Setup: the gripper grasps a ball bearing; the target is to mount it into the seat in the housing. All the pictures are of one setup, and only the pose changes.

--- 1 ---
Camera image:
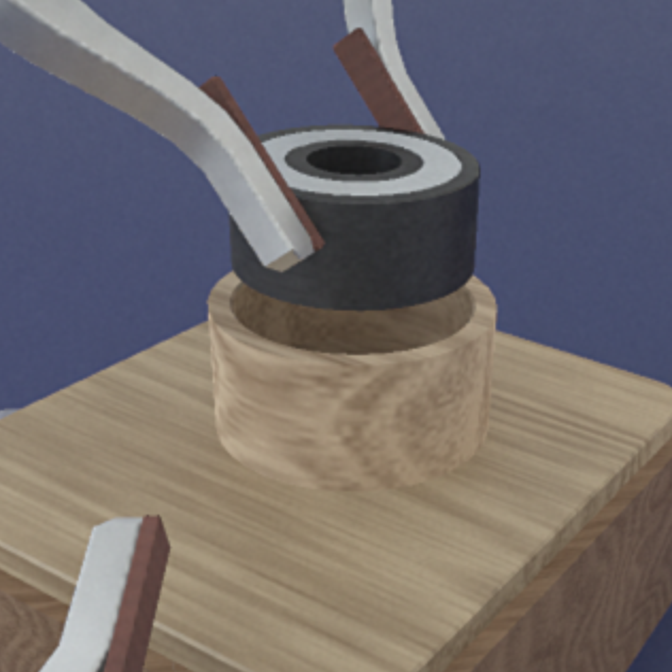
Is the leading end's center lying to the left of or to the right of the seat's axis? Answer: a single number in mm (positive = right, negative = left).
0
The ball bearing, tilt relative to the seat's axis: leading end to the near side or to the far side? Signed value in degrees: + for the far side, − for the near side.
0.0
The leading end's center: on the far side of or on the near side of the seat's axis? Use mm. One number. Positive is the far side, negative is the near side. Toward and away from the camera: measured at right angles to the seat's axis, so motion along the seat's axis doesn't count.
0
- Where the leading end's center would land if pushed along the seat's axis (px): (354, 299)
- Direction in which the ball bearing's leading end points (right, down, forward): [-0.06, 0.86, 0.51]

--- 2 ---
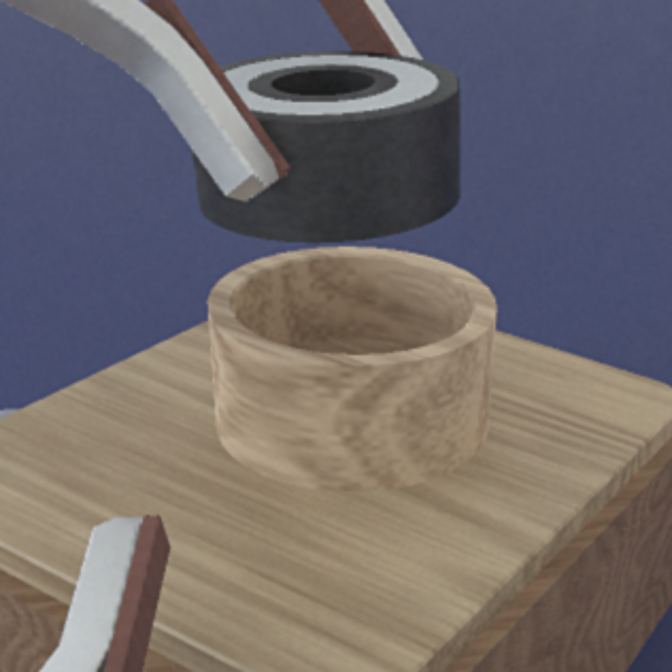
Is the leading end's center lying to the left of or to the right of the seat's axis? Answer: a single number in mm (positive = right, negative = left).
-4
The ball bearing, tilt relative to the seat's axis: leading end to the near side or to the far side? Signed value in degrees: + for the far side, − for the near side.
0.3
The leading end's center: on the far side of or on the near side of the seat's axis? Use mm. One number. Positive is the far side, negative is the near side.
-7
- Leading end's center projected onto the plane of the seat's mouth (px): (332, 317)
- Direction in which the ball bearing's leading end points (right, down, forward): [0.00, 0.86, 0.52]

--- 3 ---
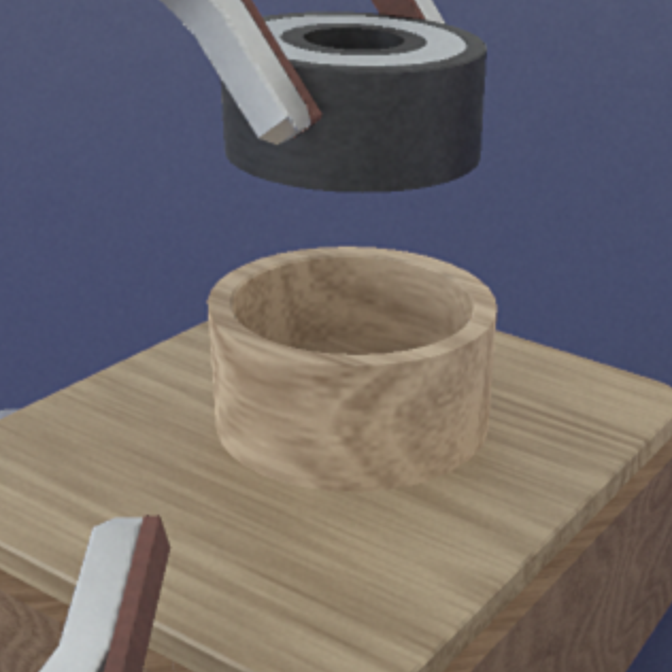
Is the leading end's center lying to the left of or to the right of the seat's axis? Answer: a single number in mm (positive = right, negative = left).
0
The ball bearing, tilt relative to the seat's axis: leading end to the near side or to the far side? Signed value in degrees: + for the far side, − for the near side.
0.3
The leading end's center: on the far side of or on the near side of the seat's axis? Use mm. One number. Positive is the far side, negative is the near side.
0
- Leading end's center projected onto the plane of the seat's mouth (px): (353, 299)
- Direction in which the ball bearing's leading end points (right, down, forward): [-0.06, 0.86, 0.51]

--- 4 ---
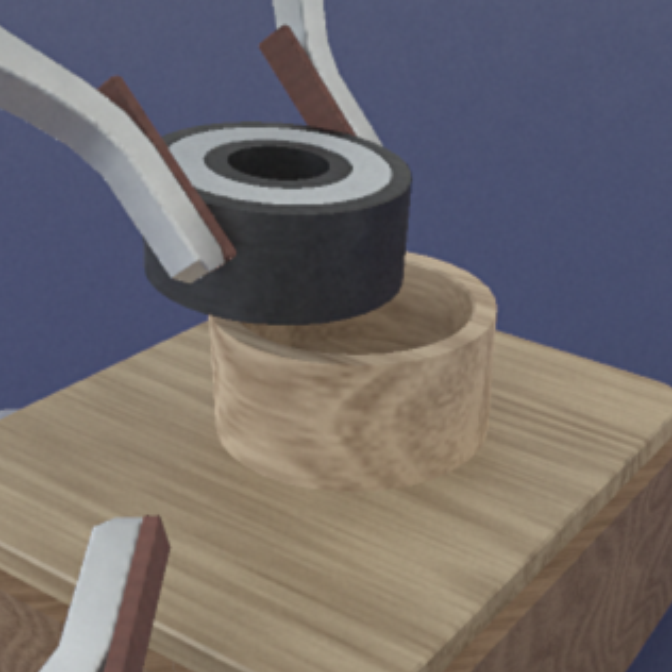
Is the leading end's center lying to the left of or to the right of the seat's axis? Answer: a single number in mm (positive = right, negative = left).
-13
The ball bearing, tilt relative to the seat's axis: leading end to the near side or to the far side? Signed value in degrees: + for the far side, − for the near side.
1.4
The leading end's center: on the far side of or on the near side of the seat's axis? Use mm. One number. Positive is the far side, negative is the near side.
-9
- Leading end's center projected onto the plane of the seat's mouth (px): (278, 321)
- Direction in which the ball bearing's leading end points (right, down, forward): [-0.12, 0.85, 0.52]
